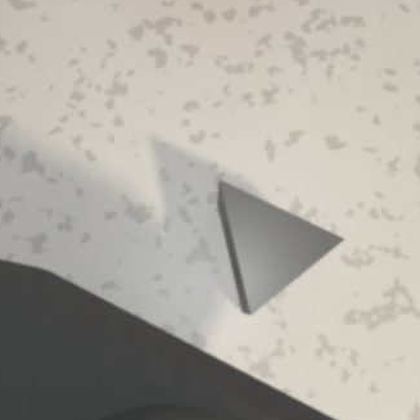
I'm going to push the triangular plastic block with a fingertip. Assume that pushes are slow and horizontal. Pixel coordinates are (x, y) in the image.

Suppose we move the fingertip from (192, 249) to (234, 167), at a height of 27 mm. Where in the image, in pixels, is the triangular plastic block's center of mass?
(264, 250)

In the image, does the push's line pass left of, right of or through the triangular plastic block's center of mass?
Left of it

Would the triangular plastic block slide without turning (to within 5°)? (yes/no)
no
